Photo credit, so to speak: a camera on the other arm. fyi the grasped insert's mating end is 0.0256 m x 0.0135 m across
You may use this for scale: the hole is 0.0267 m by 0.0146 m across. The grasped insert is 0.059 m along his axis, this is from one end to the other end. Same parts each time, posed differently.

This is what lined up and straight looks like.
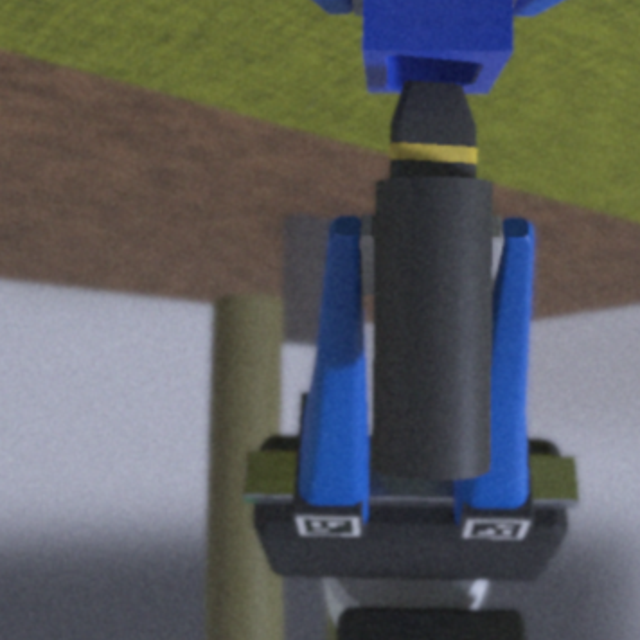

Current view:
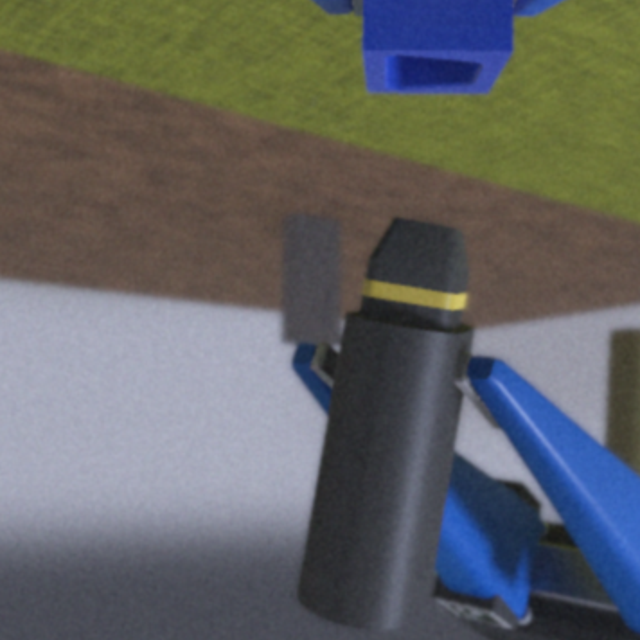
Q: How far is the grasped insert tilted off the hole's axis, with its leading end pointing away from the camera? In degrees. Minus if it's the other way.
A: 0

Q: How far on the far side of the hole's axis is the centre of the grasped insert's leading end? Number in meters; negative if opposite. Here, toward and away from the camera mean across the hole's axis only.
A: -0.0004

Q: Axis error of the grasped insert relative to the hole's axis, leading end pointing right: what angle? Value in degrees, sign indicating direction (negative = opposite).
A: 9

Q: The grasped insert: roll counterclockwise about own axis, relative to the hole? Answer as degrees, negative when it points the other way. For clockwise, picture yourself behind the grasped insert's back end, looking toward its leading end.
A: 12

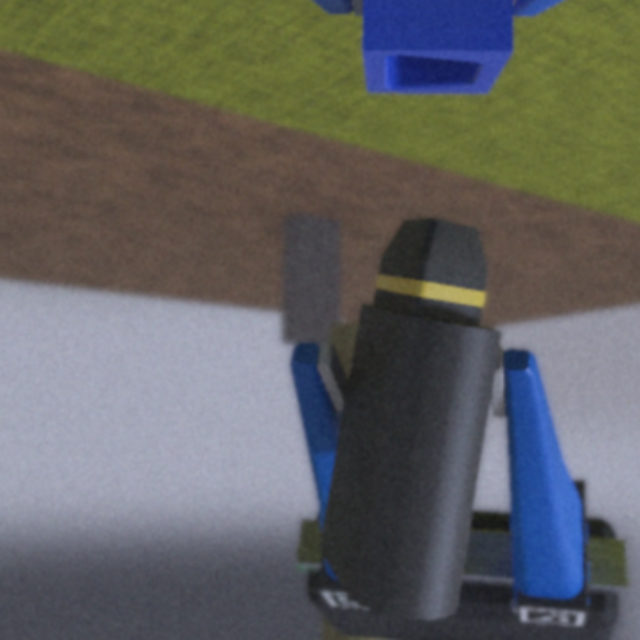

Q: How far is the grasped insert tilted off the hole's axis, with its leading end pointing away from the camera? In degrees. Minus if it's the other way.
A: 2

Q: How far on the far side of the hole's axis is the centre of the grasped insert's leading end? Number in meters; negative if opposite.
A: 0.0051

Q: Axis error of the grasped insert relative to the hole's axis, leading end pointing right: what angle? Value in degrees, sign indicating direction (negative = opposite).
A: 9

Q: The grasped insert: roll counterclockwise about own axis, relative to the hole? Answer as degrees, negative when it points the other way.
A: -15

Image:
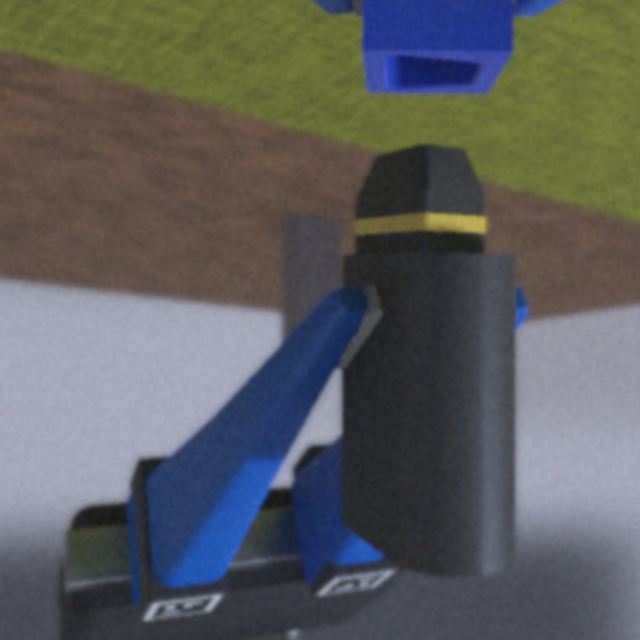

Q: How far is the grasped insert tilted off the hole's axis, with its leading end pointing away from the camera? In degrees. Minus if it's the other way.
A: 0

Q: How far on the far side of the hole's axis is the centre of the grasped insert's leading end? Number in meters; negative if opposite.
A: -0.0084

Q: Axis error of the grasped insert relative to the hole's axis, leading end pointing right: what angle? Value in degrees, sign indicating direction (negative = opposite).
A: 0

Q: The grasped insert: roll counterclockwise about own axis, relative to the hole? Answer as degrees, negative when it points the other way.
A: -24

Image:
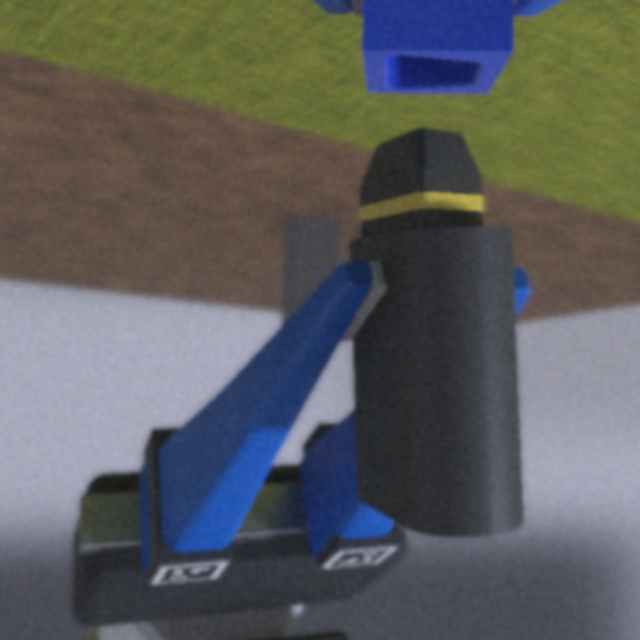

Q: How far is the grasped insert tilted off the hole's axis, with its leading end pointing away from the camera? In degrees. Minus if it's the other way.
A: 2

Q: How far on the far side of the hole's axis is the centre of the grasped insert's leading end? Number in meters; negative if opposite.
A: -0.0017

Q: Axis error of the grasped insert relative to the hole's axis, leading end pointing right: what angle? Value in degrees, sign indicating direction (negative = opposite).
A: -3

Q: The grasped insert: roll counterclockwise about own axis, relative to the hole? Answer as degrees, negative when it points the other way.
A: -22
